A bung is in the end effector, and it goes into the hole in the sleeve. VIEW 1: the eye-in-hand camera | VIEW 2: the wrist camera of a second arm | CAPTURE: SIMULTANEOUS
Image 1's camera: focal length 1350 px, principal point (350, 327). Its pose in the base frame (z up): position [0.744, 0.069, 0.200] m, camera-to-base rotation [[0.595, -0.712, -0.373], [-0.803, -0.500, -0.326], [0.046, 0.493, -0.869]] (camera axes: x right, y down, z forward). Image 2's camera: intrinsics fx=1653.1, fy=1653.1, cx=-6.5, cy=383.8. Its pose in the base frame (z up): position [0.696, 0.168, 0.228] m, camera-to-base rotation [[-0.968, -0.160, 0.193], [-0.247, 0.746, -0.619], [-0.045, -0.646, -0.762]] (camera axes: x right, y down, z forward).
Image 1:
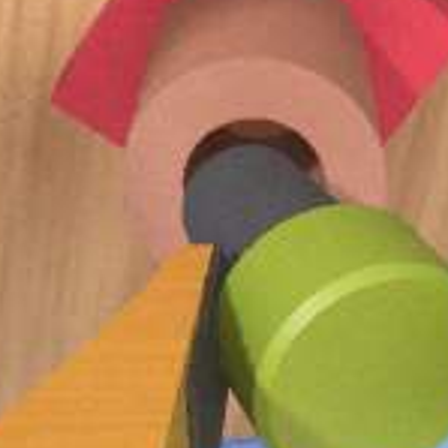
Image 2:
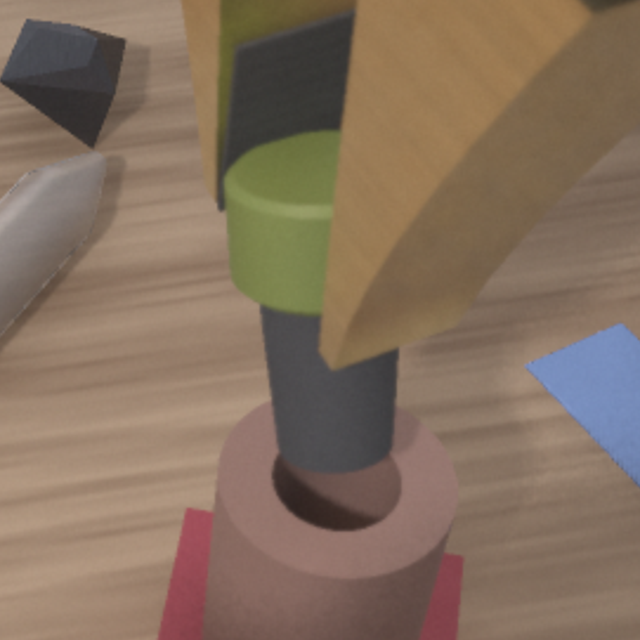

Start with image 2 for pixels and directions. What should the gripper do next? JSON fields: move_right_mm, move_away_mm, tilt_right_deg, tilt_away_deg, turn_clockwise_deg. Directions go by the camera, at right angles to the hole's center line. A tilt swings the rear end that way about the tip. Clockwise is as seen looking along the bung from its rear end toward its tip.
{"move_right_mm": 1.0, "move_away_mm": 2.0, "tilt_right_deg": 10, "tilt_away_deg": -18, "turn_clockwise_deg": 0}
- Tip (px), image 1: (243, 205)
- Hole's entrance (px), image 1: (254, 185)
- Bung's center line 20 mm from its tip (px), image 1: (311, 293)
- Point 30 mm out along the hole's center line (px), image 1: (249, 312)
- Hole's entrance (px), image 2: (336, 478)
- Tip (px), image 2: (334, 442)
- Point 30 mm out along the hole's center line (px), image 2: (366, 320)
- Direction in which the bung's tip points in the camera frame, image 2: [0.13, 0.86, 0.50]
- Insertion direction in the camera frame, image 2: [0.04, 0.65, 0.76]
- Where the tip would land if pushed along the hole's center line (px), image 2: (326, 489)
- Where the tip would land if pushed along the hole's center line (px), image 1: (245, 169)
